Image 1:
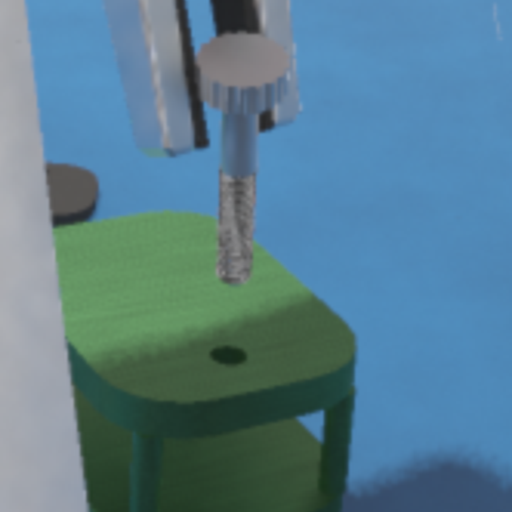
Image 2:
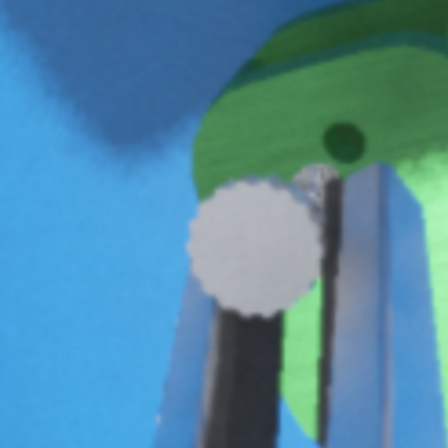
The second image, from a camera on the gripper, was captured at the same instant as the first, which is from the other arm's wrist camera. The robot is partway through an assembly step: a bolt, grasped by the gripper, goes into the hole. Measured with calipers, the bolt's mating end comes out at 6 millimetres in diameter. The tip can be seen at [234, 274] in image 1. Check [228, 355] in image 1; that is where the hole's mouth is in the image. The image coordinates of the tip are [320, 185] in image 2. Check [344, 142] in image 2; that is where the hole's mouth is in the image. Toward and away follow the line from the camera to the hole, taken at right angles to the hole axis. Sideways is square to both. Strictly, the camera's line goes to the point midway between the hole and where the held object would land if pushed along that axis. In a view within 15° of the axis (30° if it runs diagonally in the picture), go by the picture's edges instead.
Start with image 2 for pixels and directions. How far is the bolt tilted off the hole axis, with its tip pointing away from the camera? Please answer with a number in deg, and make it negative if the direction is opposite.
14.2
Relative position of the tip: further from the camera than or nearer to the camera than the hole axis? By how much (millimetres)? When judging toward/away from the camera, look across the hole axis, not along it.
0.0 mm
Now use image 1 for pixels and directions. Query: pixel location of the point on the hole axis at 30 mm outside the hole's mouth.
[239, 194]
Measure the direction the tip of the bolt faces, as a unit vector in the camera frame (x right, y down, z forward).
[0.02, 0.78, 0.62]
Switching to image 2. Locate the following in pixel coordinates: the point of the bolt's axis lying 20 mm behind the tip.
[294, 211]
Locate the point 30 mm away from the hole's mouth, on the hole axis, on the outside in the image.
[294, 230]
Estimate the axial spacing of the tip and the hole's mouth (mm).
15.5
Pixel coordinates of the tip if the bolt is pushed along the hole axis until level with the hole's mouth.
[344, 142]
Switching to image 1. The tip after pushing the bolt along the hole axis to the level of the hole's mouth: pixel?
[228, 355]
